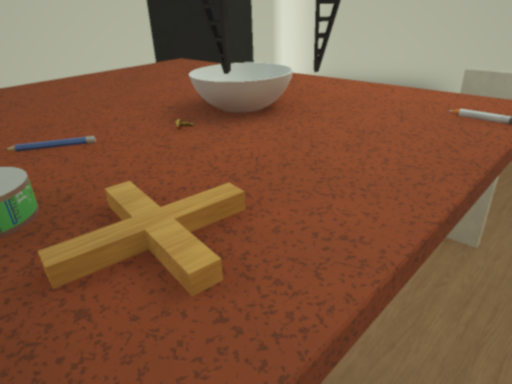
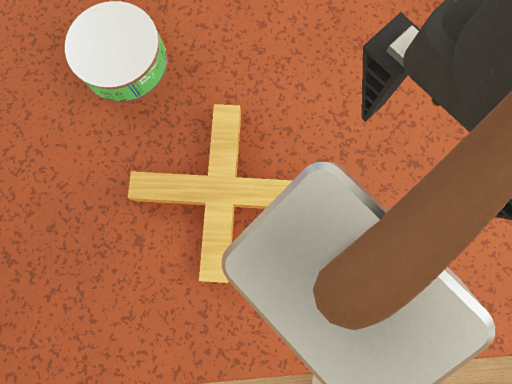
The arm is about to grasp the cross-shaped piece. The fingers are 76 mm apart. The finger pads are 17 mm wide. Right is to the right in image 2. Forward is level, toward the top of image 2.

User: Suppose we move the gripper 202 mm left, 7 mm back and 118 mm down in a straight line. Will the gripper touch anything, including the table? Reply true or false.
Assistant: true
